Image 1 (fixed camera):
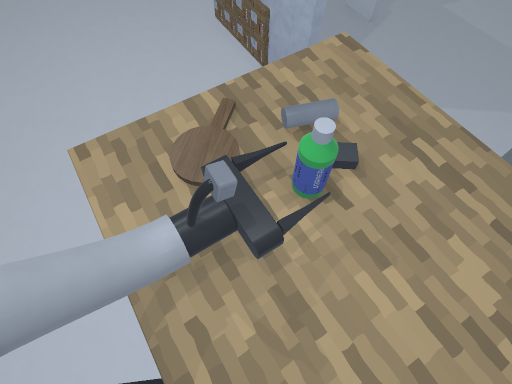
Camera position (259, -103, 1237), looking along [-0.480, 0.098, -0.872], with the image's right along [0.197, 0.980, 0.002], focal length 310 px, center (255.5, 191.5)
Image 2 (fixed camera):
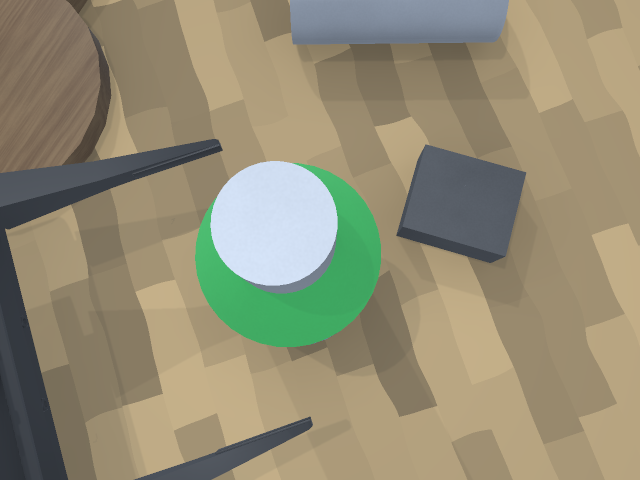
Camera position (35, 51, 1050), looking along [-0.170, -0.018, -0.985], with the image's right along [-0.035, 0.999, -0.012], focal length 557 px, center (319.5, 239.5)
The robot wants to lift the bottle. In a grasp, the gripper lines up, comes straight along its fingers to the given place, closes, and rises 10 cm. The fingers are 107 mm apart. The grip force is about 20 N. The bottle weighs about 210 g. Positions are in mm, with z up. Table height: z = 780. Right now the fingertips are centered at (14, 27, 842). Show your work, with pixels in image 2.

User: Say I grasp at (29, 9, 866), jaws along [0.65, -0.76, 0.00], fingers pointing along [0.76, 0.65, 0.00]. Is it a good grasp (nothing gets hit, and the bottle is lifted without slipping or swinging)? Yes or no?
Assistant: Open fingertips: (63, 419) and (326, 214)
Their height above the table: 86 mm
Way in: a finger hits the bottle at (299, 182).
Answer: No
